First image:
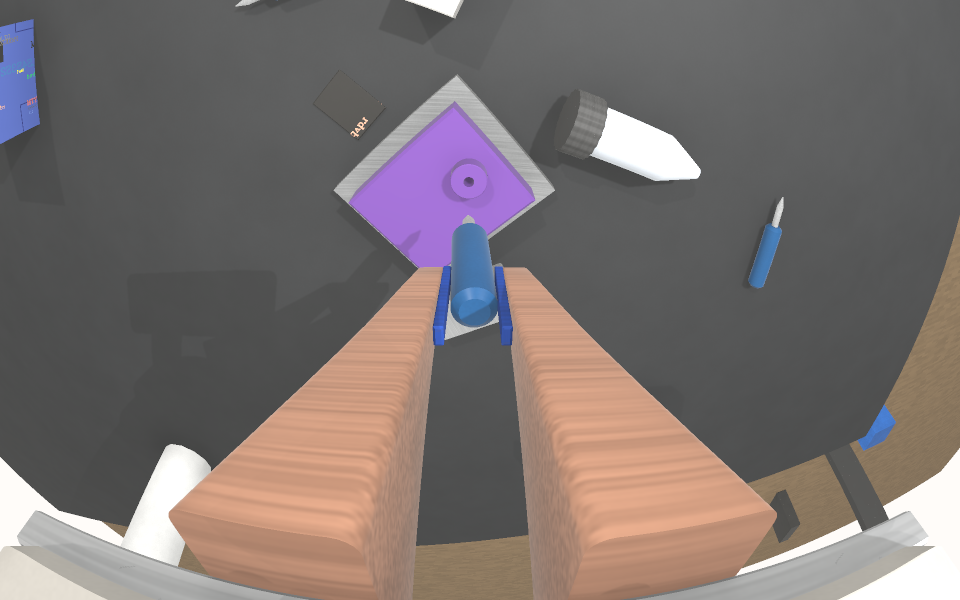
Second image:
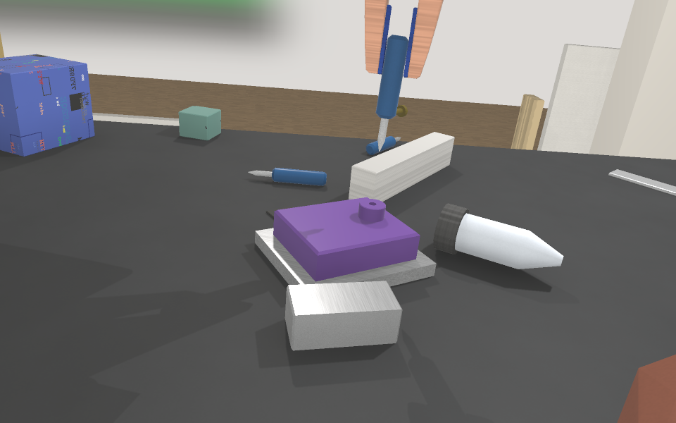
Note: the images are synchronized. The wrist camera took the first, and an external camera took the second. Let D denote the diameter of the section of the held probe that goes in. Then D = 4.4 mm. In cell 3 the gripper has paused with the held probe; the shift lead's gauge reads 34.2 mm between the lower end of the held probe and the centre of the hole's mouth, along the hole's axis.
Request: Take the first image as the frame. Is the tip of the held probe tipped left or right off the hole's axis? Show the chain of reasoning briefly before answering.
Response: Tip at (468, 215)
50 mm back along its center line: (472, 281)
If it were straight, that would be at (466, 292)
The difference has a component of 6.2 px right
At about 3.69 px/mm, that's 6.2 / 3.69 = 1.7 mm
Its rear end leans asin(1.7 / 50) = 2° that way, so its tip points left
Answer: Left
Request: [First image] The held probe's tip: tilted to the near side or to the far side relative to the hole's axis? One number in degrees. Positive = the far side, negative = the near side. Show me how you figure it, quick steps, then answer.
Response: If it were straight, the held probe would be seen about 25° from end-on
It's seen about 21° from end-on
Its rear end leans 25 - 21 = 4° to the near side, so its tip points to the far side
Answer: 4
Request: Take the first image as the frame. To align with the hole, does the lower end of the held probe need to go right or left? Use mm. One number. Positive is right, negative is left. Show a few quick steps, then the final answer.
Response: Tip at (468, 215), hole at (468, 182)
Gap along the axis ≈ 34.2 mm
Pushed straight in, it lands at (469, 183)
Its miss has a component of 0.4 px right
Scale that way ≈ 2.28 px/mm
Offset = 0.4 / 2.28 = 0.2 mm
Answer: -0.2
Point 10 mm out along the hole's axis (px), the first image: (468, 190)
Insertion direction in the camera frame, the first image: [-0.01, -0.59, 0.81]
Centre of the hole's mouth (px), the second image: (372, 203)
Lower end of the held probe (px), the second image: (379, 151)
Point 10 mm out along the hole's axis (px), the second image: (374, 188)
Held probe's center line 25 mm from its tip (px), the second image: (386, 108)
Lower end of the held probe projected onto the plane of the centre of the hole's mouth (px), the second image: (372, 204)
